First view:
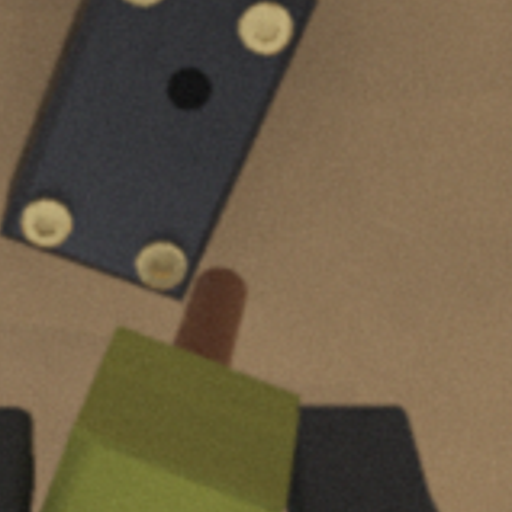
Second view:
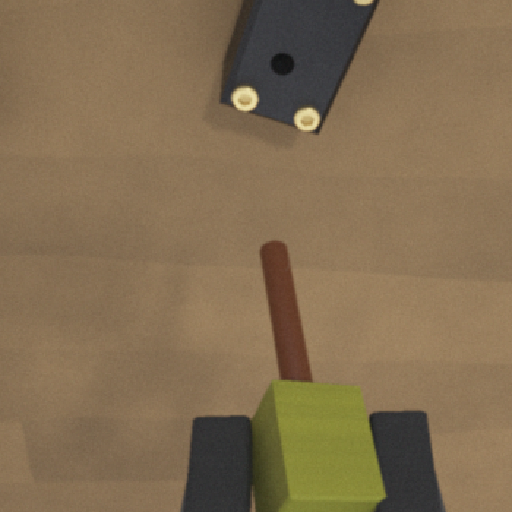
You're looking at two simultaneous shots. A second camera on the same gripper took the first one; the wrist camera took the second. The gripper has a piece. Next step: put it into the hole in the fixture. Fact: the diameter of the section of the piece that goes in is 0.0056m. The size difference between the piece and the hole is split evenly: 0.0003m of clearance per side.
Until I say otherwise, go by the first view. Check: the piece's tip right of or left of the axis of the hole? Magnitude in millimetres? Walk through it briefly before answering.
Tip at [219, 293], hole at [189, 89]
Gap along the axis ≈ 70.6 mm
Pushed straight in, it lands at [202, 86]
Its miss has a component of 12.9 px right
Scale that way ≈ 7.36 px/mm
Offset = 12.9 / 7.36 = 1.8 mm
So: Right, 1.8 mm
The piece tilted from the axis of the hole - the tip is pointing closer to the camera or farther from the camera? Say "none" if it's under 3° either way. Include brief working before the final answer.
Tip at [219, 293]
30 mm back along its center line: [185, 407]
If it were straight, that would be at [231, 433]
The difference has a component of 28.2 px closer to the camera
At about 10.41 px/mm, that's 28.2 / 10.41 = 2.7 mm
Its rear end leans asin(2.7 / 30) = 5° that way, so its tip points farther from the camera
So: Farther
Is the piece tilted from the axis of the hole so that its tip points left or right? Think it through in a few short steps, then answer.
Tip at [219, 293]
30 mm back along its center line: [185, 407]
If it were straight, that would be at [231, 433]
The difference has a component of 43.8 px left
At about 11.84 px/mm, that's 43.8 / 11.84 = 3.7 mm
Its rear end leans asin(3.7 / 30) = 7° that way, so its tip points right
So: Right
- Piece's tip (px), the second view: [273, 250]
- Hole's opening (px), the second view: [282, 64]
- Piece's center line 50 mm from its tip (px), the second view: [313, 474]
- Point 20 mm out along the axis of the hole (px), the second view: [282, 107]
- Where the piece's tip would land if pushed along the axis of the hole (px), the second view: [275, 65]
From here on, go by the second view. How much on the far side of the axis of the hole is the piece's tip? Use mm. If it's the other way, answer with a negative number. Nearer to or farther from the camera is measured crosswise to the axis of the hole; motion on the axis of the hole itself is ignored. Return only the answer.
0.4
